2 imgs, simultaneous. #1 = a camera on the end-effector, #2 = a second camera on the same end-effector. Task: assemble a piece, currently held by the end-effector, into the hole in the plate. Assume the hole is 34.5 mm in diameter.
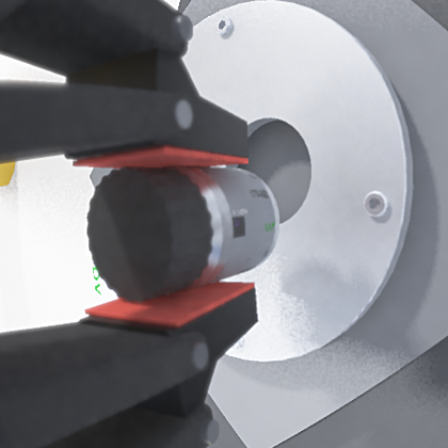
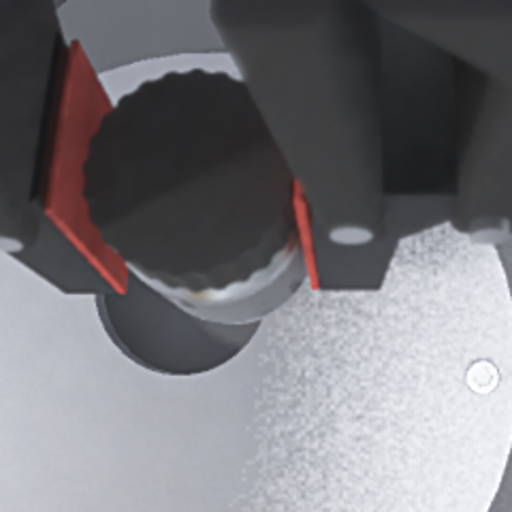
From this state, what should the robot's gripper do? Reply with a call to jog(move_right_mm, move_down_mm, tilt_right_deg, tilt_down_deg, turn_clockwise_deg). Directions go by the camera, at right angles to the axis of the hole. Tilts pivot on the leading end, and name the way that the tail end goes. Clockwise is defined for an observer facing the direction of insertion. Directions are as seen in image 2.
jog(-13.8, 5.8, 0, 7, 0)
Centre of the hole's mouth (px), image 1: (265, 171)
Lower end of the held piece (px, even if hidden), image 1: (238, 220)
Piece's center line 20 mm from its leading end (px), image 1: (190, 226)
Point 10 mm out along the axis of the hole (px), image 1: (244, 171)
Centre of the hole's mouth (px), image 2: (179, 285)
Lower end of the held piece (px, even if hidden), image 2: (234, 243)
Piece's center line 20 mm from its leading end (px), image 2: (214, 211)
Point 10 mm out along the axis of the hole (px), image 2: (167, 282)
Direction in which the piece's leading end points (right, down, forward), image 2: [0.00, 0.06, 1.00]
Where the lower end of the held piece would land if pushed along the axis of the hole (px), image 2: (251, 253)
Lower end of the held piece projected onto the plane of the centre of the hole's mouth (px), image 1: (281, 215)
